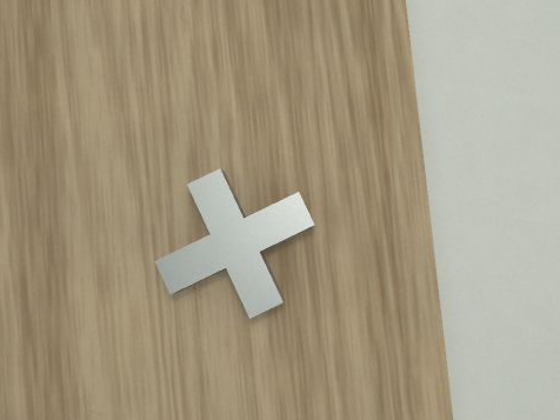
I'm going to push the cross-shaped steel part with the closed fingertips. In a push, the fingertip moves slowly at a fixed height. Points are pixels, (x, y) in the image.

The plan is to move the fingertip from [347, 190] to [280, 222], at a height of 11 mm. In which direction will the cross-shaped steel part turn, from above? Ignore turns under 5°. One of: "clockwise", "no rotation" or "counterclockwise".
no rotation
